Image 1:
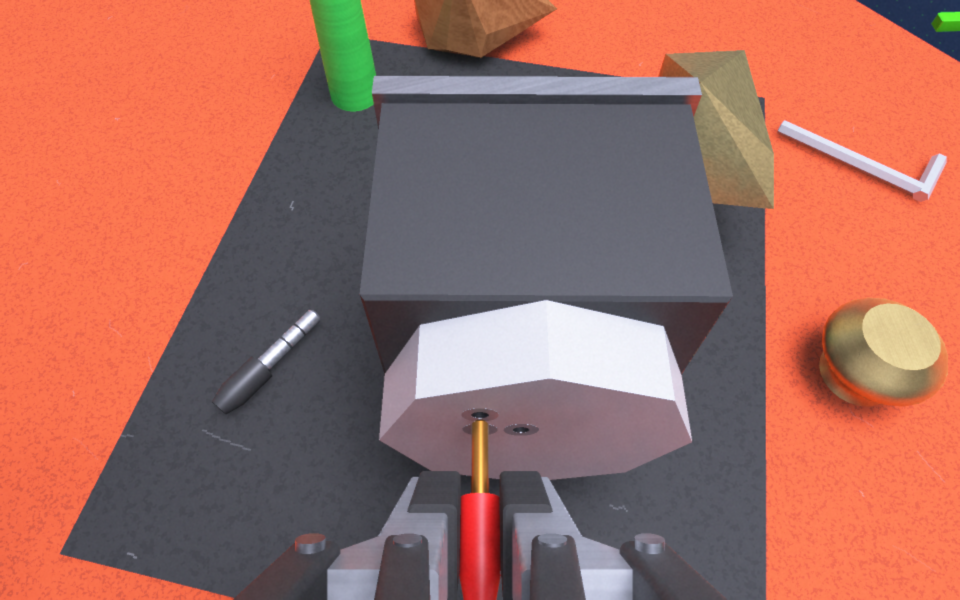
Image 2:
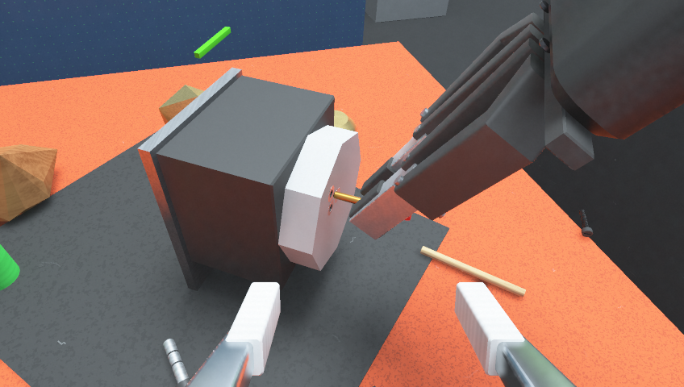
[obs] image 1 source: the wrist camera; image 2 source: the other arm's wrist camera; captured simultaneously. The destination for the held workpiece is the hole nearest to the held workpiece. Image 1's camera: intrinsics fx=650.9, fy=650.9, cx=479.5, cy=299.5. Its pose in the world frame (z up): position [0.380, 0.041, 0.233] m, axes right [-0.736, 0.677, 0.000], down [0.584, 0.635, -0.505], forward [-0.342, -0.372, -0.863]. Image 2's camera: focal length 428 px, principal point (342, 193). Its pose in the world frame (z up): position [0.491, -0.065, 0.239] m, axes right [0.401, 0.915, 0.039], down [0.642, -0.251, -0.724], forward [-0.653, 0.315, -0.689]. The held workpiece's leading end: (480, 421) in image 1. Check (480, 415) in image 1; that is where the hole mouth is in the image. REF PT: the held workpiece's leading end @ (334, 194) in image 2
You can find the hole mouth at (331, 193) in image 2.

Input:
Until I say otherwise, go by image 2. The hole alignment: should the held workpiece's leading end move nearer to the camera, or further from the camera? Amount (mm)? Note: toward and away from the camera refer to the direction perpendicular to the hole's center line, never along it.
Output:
0 mm
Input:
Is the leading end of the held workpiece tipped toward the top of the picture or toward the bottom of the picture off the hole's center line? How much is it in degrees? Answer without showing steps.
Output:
0 degrees
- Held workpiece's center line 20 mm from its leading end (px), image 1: (480, 507)
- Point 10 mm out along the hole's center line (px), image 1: (479, 455)
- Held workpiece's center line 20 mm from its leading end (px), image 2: (370, 204)
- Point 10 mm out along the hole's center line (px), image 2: (349, 198)
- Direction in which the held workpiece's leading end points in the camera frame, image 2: [-0.95, -0.25, 0.21]
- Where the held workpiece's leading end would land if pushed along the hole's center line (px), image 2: (331, 193)
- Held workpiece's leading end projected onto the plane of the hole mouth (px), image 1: (480, 414)
